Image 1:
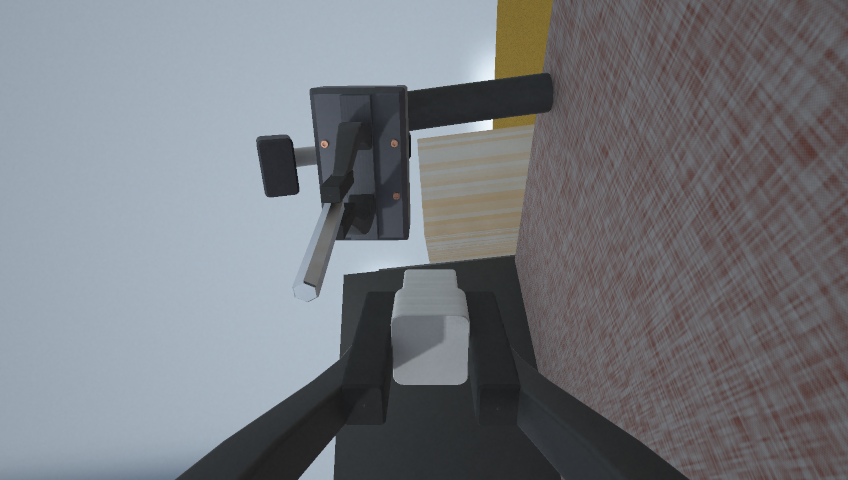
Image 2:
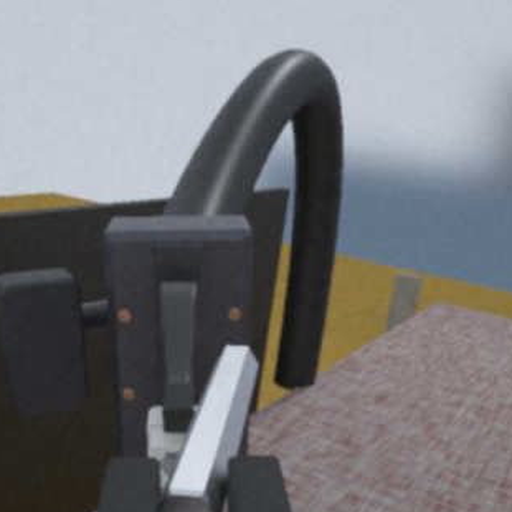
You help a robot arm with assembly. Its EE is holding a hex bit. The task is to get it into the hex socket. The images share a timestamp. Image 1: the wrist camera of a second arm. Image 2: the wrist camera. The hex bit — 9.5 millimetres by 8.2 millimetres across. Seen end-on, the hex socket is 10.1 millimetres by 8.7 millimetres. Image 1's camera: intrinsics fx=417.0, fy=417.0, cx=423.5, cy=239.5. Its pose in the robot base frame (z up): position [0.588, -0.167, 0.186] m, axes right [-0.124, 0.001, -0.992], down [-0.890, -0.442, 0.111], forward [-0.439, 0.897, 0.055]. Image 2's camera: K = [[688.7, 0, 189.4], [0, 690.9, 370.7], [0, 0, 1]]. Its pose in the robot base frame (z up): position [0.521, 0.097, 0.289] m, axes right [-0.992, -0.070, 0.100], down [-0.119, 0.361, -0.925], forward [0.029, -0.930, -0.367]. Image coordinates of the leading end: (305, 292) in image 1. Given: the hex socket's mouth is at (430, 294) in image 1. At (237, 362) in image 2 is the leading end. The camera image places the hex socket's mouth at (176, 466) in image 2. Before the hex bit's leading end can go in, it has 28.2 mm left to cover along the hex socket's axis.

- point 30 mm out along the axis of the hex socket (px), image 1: (430, 249)
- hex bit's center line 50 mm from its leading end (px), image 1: (329, 220)
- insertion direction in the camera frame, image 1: [-0.01, 0.37, -0.93]
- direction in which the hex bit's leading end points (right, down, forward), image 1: [0.02, 0.53, -0.85]
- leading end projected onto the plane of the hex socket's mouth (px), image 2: (229, 324)
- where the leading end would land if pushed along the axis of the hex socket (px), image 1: (277, 342)

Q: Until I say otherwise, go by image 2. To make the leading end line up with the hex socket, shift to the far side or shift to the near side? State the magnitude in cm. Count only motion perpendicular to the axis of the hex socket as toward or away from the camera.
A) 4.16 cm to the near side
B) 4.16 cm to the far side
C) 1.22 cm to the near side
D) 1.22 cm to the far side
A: B

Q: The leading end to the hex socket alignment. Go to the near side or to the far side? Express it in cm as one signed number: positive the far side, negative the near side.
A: 4.16

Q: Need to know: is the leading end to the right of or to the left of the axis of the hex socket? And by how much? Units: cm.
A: right, 1.69 cm

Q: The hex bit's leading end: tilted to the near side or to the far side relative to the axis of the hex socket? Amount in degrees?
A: far side, 3°

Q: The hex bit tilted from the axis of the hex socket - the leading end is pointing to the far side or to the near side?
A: far side

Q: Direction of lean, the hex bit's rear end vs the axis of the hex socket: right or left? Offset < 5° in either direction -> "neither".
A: left

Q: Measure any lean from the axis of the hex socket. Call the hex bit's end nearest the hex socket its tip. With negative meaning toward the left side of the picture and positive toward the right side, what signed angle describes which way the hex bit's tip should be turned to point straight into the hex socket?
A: -10°

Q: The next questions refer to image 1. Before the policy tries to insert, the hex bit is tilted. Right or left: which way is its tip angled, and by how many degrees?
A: Right, 5 degrees

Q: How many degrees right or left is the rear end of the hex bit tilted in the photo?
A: 5° left.
